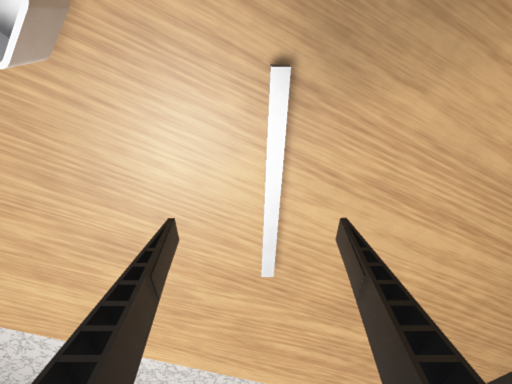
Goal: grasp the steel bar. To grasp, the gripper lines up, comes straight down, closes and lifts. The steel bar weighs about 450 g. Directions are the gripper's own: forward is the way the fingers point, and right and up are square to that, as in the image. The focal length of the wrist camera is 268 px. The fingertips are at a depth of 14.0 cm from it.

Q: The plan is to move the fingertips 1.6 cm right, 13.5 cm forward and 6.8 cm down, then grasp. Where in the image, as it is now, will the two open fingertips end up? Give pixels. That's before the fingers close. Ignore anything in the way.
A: (233, 194) and (310, 194)

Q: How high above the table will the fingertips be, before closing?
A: 0.9 cm

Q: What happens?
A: It's held firmly, and lifts cleanly.
